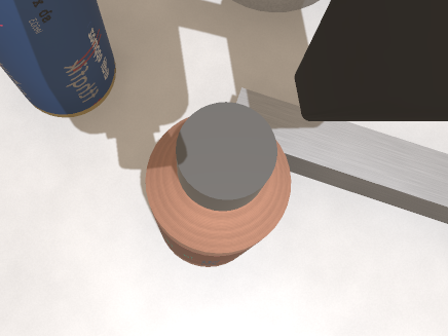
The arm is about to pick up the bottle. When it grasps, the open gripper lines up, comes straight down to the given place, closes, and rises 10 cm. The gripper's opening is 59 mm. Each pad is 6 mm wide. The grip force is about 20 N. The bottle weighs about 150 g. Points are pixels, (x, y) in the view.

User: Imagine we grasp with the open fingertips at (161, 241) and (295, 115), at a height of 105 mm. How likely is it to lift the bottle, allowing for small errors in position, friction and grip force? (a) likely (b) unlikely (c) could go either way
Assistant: c
